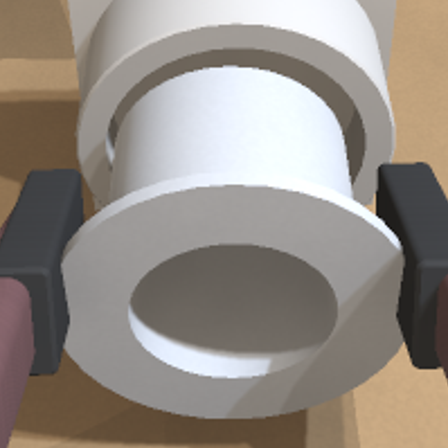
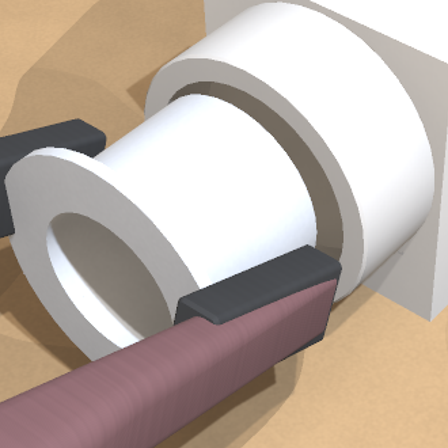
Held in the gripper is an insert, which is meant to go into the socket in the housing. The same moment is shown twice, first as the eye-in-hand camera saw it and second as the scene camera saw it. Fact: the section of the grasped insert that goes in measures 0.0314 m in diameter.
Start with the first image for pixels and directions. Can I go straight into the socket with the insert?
Yes. It's lined up and straight, so slide it straight in.
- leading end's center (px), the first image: [229, 157]
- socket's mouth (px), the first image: [235, 152]
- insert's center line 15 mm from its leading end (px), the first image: [231, 238]
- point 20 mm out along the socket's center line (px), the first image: [239, 261]
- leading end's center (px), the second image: [235, 187]
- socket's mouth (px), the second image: [249, 187]
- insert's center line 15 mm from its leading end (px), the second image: [167, 240]
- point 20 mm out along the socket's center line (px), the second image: [159, 259]
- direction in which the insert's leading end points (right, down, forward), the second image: [0.62, -0.57, 0.54]
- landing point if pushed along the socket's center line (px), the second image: [245, 179]
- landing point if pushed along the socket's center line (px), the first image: [229, 146]
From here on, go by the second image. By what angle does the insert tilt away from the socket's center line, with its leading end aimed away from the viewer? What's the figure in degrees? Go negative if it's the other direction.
0
